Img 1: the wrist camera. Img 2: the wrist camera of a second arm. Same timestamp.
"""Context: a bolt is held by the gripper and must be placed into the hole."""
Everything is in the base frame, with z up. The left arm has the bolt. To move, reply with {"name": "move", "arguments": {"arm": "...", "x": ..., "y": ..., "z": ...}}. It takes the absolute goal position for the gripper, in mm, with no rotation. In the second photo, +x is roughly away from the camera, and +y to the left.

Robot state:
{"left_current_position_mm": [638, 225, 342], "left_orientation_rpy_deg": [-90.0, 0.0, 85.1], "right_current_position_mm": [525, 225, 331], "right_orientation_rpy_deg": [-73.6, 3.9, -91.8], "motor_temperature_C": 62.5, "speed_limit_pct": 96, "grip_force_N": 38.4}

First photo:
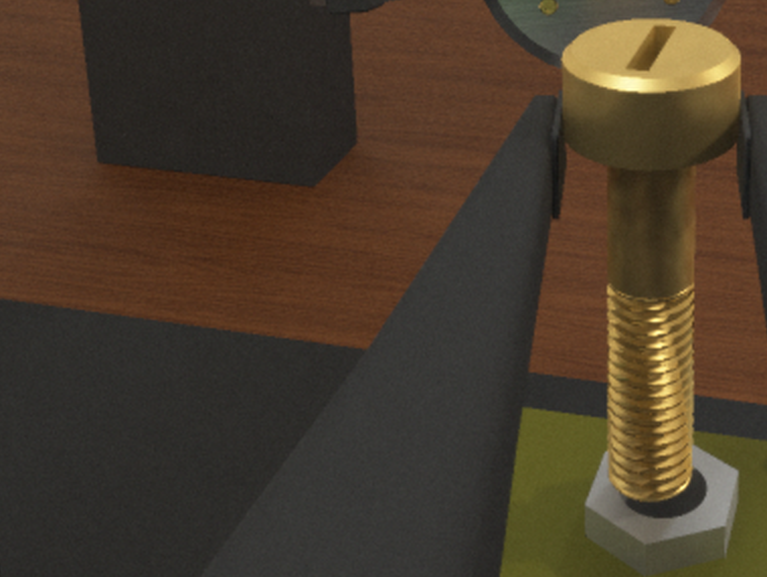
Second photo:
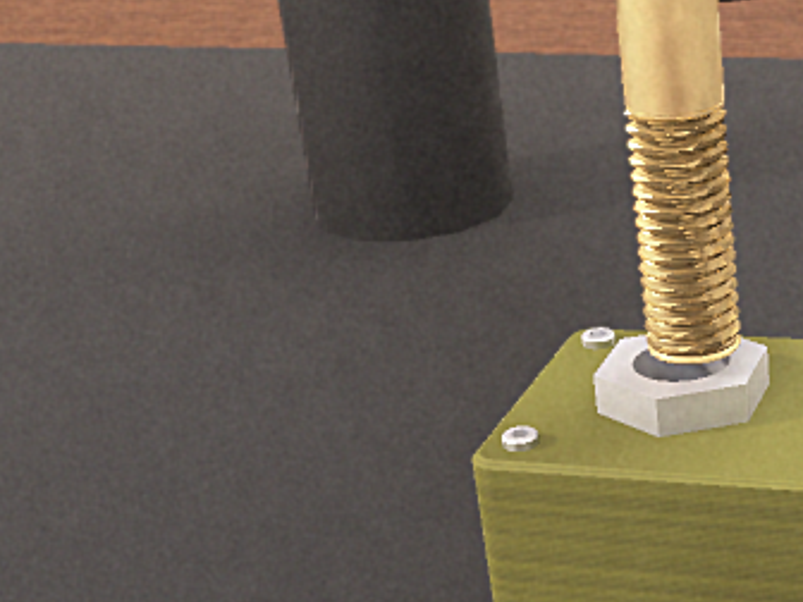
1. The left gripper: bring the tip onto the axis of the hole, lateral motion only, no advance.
{"name": "move", "arguments": {"arm": "left", "x": 638, "y": 227, "z": 342}}
